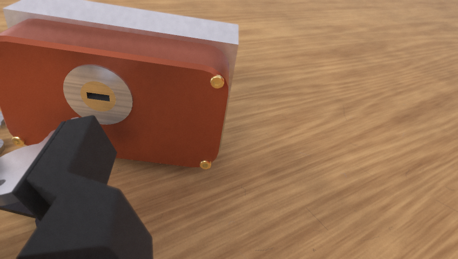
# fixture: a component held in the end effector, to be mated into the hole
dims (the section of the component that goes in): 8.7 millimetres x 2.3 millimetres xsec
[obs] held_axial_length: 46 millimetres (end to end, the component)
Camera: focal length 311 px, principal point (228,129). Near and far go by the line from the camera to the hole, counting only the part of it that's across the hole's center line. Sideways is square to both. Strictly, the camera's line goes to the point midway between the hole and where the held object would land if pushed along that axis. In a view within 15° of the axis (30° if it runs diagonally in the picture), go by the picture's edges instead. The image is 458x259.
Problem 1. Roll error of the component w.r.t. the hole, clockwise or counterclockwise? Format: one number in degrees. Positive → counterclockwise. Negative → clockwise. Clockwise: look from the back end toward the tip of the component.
21
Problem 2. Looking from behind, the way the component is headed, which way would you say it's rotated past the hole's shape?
Counterclockwise.
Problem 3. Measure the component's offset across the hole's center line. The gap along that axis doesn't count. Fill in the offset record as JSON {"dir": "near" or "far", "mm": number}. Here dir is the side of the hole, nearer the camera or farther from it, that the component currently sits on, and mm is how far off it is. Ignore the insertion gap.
{"dir": "far", "mm": 3}
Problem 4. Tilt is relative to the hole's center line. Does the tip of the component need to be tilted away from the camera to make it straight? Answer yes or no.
no
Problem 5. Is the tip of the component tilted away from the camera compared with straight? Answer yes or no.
yes
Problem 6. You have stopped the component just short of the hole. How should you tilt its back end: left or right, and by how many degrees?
Right, 7°
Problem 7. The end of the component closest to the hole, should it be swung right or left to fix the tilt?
It should be swung left.
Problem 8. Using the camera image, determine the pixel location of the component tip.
(76,120)
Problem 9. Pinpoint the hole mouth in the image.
(98,96)
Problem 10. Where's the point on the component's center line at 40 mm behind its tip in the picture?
(3,186)
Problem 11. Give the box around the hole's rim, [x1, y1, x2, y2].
[86, 92, 109, 101]
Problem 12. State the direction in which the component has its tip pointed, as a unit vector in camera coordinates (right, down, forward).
[0.06, -0.48, 0.88]
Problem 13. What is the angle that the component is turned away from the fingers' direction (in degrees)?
10°
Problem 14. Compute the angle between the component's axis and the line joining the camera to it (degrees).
39°
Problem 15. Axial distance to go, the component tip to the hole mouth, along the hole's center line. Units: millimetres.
16 mm
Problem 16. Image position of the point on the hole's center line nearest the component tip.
(83,117)
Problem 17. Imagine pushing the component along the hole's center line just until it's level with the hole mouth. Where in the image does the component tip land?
(92,99)
